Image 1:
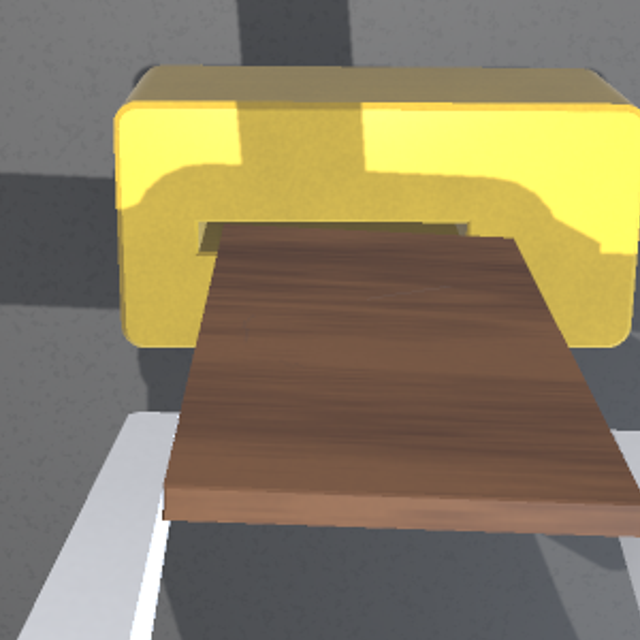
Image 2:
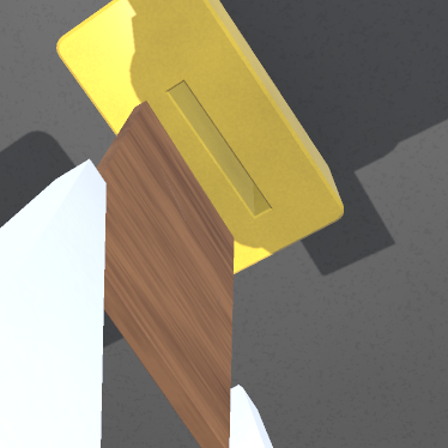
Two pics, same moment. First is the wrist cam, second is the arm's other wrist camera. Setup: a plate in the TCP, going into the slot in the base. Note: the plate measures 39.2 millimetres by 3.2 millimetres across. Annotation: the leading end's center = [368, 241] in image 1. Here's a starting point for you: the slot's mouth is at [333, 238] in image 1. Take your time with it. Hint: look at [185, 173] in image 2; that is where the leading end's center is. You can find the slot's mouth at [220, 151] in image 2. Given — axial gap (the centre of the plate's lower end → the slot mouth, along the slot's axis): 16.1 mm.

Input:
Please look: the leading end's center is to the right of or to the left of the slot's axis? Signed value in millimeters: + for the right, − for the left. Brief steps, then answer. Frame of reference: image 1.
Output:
Leading end at [368, 241], slot at [333, 238]
Gap along the axis ≈ 16.1 mm
Pushed straight in, it lands at [363, 201]
Its miss has a component of 33.4 px to the right
Scale that way ≈ 6.61 px/mm
Offset = 33.4 / 6.61 = 5.1 mm
So: 5.1
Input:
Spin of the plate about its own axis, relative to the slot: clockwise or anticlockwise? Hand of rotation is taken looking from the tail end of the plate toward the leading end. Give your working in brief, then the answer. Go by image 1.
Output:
Across its leading end, its midline runs from [223, 235] to [512, 248]
Matched to the slot, that would run from [223, 241] to [512, 242]
So it's rolled about 3° clockwise
So: clockwise
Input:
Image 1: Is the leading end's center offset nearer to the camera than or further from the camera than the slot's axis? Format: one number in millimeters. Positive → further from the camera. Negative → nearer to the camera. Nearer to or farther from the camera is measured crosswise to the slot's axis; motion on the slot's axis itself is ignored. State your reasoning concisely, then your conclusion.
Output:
Image 1: leading end at [368, 241], slot at [333, 238]
Image 2: leading end at [185, 173], slot at [220, 151]
Let g be the gap along the axis, d the offset away from image 1's camera, and s the offset to the right in image 1
s ≈ 5.0 mm
In image 1 it looks 0.7 mm out along the axis: 0.37 g + 0.93 d - 0.04 s = 0.7
In image 2 it looks 6.0 mm out along the axis: 0.36 g - 0.65 d - 0.67 s = 6.0
Solving: g = 16.1 mm, d = -5.5 mm
So: -5.5
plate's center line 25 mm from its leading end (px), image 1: [380, 325]
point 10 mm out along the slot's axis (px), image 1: [334, 264]
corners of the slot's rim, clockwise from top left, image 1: [197, 222], [467, 223], [466, 253], [198, 252]
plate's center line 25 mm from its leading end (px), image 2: [173, 226]
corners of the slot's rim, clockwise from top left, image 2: [167, 92], [183, 82], [270, 208], [254, 217]
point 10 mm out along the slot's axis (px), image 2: [218, 166]
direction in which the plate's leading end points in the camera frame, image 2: [0.13, -0.26, 0.96]
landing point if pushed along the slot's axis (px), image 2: [191, 148]
